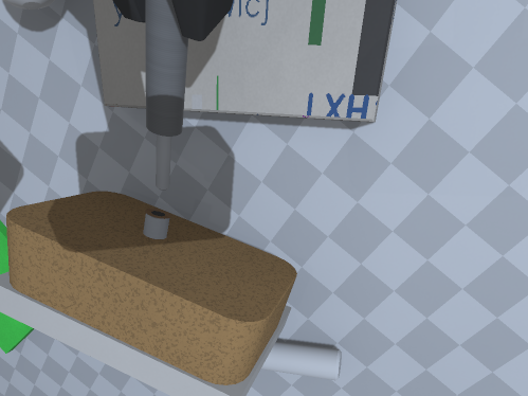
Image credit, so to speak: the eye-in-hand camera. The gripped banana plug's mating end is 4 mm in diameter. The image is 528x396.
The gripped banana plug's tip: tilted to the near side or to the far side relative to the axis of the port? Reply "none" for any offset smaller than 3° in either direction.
Far side
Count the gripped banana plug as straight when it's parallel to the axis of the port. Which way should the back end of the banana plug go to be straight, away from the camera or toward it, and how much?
Away from the camera, 17 degrees.
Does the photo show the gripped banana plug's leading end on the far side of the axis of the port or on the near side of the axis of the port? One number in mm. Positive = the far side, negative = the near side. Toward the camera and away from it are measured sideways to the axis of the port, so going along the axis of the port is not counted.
0
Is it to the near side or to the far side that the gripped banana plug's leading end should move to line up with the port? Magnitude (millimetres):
0 mm
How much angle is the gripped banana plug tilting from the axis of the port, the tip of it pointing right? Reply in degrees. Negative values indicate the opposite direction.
6
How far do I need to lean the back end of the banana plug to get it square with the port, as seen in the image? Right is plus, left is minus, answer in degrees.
6°
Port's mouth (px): (158, 213)
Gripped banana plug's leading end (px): (162, 187)
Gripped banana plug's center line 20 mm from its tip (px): (164, 120)
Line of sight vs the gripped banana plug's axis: 57°
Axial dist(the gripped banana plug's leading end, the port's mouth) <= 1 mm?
No
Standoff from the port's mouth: 8 mm
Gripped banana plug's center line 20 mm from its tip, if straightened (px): (173, 115)
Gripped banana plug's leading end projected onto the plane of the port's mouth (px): (158, 213)
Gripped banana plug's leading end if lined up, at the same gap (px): (162, 187)
